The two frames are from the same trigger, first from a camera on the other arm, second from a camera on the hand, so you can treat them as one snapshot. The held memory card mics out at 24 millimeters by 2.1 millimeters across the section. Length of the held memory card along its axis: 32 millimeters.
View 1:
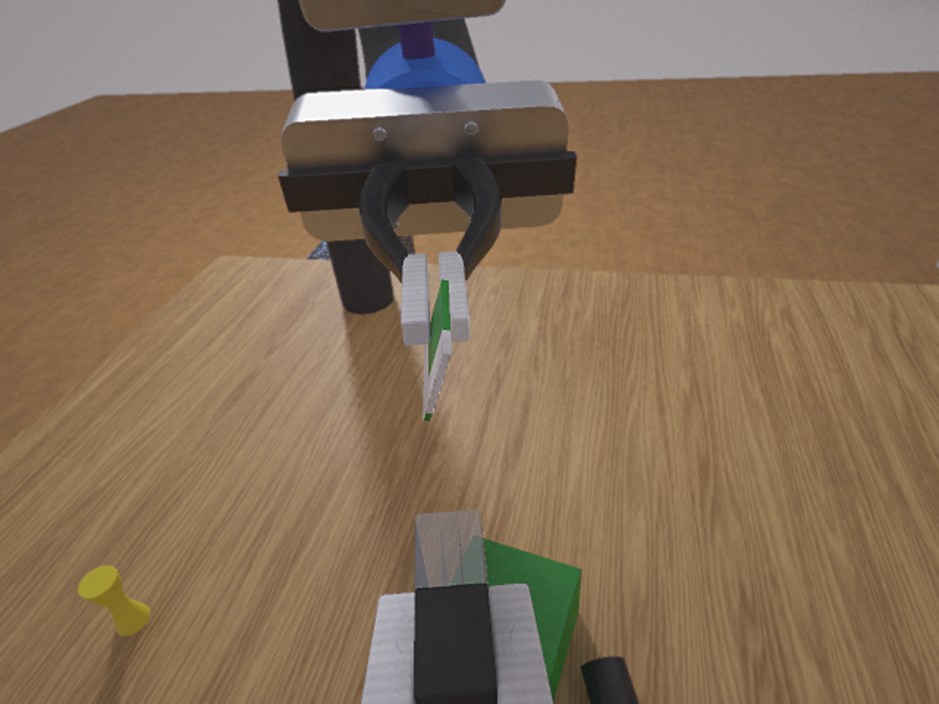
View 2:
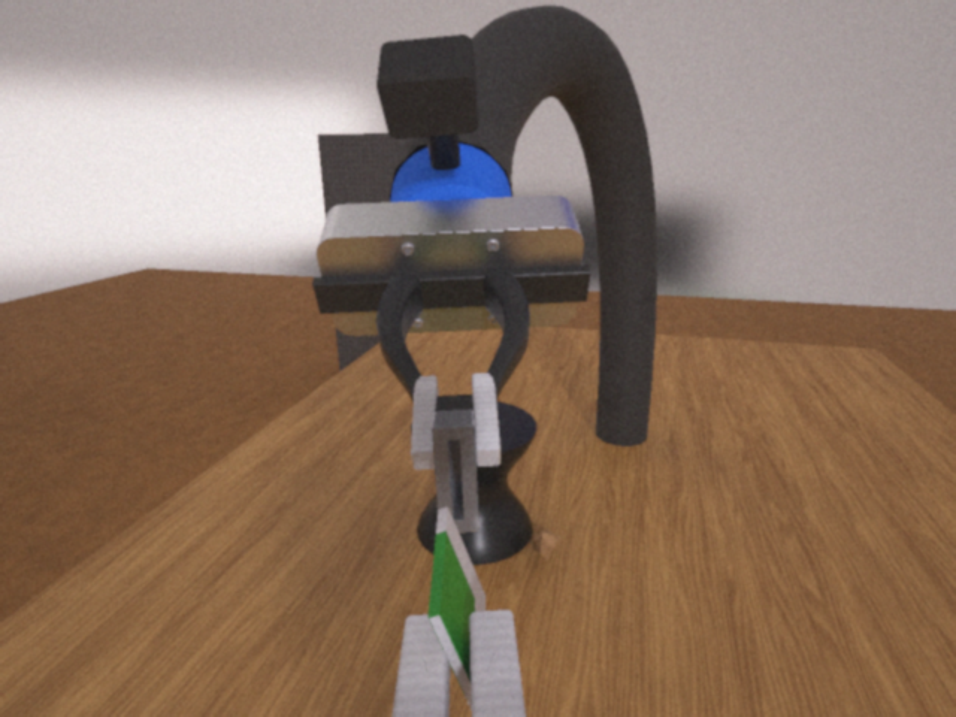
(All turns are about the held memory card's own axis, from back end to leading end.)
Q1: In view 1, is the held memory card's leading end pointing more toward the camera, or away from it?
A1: toward
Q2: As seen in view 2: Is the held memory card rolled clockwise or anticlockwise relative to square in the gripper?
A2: anticlockwise
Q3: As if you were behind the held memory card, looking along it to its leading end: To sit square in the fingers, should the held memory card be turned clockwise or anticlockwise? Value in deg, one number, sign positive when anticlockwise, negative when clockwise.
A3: -17
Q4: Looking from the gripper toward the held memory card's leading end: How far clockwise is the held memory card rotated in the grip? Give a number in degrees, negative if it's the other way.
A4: -17
